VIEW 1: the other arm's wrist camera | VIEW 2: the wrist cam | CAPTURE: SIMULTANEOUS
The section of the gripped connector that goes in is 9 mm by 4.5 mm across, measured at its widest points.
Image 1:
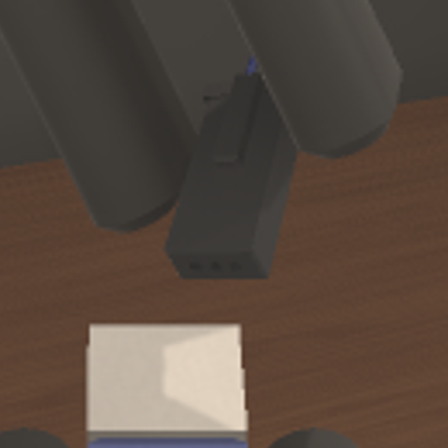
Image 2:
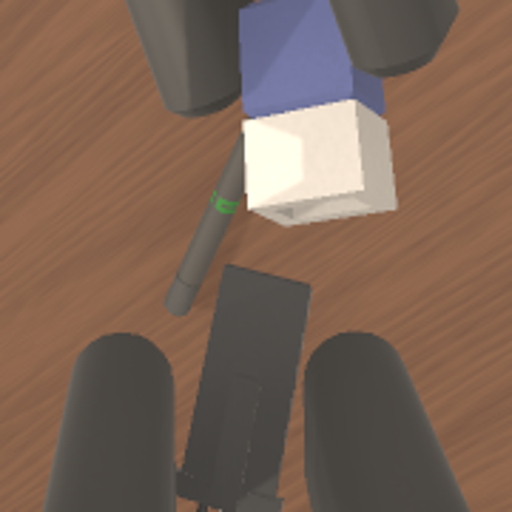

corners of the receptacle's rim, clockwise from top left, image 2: [273, 210], [353, 197], [372, 207], [293, 219]
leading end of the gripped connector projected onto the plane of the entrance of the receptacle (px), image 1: [219, 332]
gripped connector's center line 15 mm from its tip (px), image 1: [248, 142]
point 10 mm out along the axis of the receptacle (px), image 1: [159, 257]
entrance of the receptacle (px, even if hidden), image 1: [162, 352]
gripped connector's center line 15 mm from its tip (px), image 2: [238, 434]
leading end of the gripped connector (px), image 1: [215, 266]
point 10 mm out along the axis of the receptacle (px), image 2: [330, 309]
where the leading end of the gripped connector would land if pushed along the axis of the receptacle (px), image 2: [265, 208]
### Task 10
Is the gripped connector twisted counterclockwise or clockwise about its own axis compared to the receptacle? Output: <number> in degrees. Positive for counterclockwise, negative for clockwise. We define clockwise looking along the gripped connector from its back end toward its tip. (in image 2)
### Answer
-25
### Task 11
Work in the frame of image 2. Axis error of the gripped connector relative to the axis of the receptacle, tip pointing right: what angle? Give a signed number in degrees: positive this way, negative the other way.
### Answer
+15
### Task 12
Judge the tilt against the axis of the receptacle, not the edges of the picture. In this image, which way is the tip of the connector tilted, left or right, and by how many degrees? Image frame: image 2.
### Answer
Right, 15 degrees
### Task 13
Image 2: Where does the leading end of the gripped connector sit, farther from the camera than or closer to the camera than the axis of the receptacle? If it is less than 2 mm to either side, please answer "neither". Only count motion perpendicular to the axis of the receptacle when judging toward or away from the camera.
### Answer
neither
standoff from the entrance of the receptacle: 6.7 mm
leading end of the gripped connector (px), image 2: [269, 275]
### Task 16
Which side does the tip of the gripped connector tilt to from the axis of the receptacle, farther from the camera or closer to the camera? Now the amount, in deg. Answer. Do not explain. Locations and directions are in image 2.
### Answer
7° closer
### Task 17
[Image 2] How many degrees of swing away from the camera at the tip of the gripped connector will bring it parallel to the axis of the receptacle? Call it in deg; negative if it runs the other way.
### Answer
+7
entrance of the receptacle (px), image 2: [322, 209]
